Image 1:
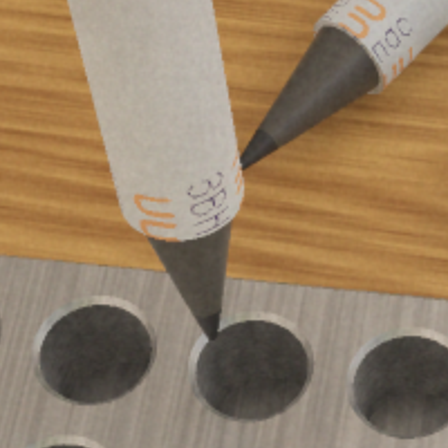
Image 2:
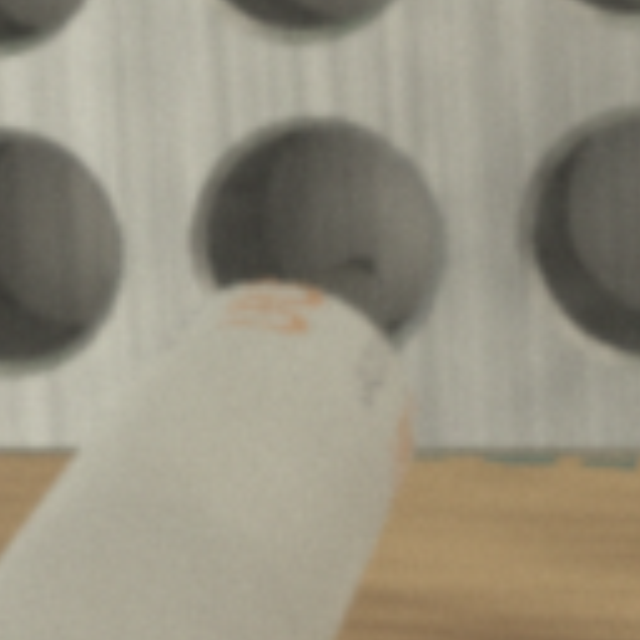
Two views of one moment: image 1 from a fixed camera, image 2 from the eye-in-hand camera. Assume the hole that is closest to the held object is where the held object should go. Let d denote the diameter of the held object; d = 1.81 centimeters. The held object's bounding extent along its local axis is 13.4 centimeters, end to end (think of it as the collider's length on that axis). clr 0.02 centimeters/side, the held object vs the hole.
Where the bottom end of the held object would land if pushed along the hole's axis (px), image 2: (383, 254)
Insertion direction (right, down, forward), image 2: [0.33, -0.07, 0.94]
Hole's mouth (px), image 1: (251, 365)
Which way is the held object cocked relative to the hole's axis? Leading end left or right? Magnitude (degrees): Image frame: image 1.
Left, 3°
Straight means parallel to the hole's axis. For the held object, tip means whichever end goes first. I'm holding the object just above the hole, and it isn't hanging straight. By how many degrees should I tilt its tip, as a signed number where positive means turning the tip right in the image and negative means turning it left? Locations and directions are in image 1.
3°
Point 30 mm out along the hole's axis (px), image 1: (223, 268)
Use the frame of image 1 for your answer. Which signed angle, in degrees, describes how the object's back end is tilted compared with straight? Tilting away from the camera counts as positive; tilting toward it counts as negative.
+9°
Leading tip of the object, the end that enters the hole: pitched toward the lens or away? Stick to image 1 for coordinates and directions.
Toward the lens
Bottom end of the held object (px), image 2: (365, 266)
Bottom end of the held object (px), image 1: (212, 336)
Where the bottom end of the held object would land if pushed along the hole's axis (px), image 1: (219, 358)
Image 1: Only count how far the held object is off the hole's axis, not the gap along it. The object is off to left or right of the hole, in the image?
Left
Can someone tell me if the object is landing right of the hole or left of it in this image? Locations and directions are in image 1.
It's landing left of it.
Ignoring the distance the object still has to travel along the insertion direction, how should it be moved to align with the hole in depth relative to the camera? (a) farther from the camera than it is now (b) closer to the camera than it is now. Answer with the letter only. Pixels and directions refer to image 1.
b
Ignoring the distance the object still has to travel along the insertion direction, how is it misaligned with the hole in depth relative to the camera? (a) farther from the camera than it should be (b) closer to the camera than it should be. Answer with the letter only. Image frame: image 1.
a
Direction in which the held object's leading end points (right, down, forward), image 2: [0.30, -0.23, 0.92]
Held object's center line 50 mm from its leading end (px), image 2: (219, 517)
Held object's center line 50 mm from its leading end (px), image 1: (162, 104)
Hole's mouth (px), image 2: (315, 246)
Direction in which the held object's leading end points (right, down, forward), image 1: [0.00, 0.57, 0.82]
